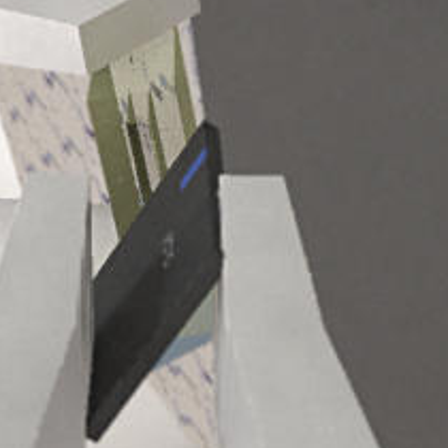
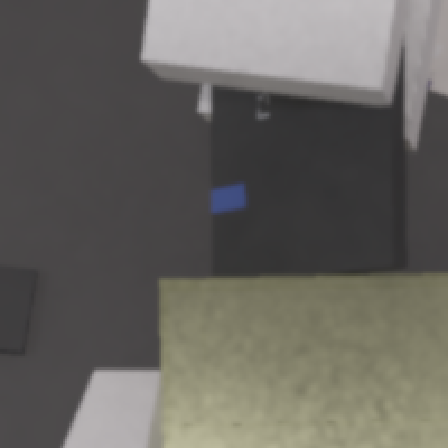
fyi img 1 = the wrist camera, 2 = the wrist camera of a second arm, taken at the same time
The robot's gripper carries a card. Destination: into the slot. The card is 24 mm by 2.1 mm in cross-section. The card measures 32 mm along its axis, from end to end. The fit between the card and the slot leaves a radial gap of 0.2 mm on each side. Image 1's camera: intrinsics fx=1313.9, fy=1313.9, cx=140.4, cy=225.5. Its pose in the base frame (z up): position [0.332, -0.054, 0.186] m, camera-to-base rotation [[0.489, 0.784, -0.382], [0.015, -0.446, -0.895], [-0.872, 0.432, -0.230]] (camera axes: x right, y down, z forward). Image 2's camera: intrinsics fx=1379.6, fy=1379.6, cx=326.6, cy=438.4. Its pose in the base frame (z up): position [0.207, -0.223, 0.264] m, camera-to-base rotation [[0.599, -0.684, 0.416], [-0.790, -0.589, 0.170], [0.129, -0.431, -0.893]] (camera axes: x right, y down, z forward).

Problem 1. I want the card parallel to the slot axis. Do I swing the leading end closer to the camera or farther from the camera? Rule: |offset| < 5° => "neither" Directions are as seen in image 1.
neither
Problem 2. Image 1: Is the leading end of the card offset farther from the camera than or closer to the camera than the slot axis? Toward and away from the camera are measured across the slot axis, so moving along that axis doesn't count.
closer
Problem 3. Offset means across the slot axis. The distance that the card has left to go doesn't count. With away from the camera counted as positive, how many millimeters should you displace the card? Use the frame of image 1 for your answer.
2.1 mm
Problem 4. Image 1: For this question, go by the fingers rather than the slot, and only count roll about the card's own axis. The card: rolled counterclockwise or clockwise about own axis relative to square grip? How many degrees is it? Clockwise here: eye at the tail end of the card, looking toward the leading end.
31° clockwise
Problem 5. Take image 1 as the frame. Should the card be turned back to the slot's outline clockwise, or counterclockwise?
counterclockwise
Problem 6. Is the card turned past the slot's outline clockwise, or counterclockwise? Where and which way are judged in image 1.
clockwise
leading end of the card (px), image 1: [154, 204]
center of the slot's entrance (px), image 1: [157, 220]
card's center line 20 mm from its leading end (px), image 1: [153, 289]
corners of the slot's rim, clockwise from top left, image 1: [126, 126], [147, 122], [187, 308], [167, 311]
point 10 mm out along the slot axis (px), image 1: [156, 259]
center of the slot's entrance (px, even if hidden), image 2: [326, 282]
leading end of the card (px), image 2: [304, 280]
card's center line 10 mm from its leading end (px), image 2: [303, 179]
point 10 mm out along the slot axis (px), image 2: [324, 181]
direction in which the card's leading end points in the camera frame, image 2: [0.01, 1.00, -0.02]
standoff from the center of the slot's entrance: 0.3 mm
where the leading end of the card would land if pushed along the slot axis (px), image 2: [304, 283]
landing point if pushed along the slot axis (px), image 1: [154, 203]
